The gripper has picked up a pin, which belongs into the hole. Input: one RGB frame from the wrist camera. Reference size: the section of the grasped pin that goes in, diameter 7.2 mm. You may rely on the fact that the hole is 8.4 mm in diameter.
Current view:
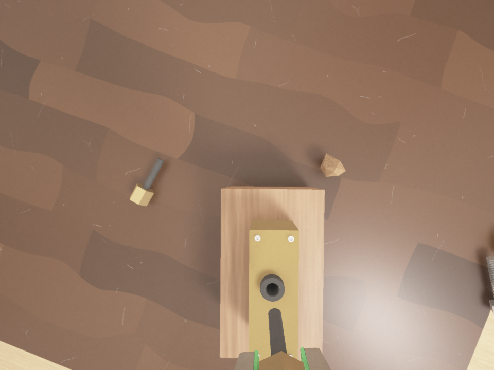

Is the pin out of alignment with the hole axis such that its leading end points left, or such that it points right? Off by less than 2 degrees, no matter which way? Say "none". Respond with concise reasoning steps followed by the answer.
Leading end at [274, 314]
30 mm back along its center line: [279, 361]
If it were straight, that would be at [278, 351]
The difference has a component of 0.6 px right
At about 2.3 px/mm, that's 0.6 / 2.3 = 0.3 mm
Its tail end leans asin(0.3 / 30) = 1° that way, so its leading end points left
So: none
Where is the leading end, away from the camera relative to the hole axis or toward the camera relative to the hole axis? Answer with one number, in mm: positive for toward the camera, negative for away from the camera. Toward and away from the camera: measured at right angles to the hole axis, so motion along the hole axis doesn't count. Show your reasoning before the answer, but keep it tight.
Leading end at [274, 314], hole at [272, 289]
Gap along the axis ≈ 24.5 mm
Pushed straight in, it lands at [272, 293]
Its miss has a component of 4.1 px away from the camera
Scale that way ≈ 1.52 px/mm
Offset = 4.1 / 1.52 = 2.7 mm
So: -2.7
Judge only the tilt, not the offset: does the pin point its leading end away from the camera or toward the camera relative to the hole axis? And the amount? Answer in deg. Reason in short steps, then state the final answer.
Leading end at [274, 314]
30 mm back along its center line: [279, 361]
If it were straight, that would be at [278, 351]
The difference has a component of 10.4 px away from the camera
At about 2.27 px/mm, that's 10.4 / 2.27 = 4.6 mm
Its tail end leans asin(4.6 / 30) = 9° that way, so its leading end points toward the camera
So: toward, 9 degrees
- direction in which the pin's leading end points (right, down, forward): [0.03, -0.17, 0.98]
